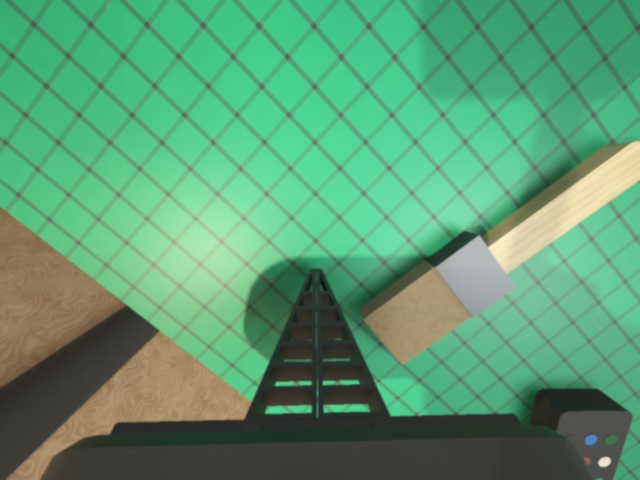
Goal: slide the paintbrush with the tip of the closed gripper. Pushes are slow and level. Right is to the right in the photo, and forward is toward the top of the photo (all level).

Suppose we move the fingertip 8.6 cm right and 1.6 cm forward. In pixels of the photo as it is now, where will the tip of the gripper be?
(482, 243)

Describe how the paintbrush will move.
It slides along with almost no turn.

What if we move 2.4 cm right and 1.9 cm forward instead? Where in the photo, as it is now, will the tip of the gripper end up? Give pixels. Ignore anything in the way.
(363, 236)

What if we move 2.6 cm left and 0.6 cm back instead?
(266, 285)
